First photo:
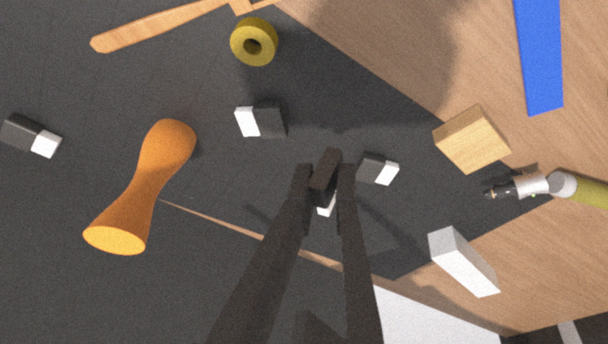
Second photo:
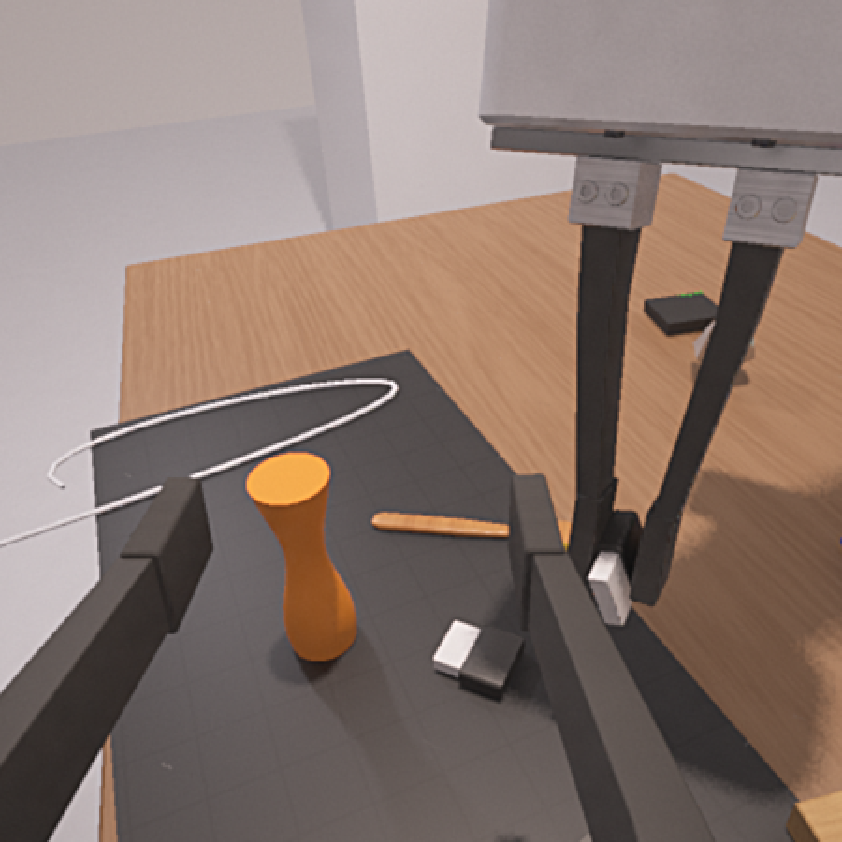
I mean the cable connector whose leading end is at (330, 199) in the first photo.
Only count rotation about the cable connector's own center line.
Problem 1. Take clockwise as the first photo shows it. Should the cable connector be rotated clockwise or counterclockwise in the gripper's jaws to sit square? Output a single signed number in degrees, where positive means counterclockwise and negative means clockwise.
18

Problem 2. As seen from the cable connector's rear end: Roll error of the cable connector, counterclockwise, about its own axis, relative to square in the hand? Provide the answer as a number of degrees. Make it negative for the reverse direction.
-18
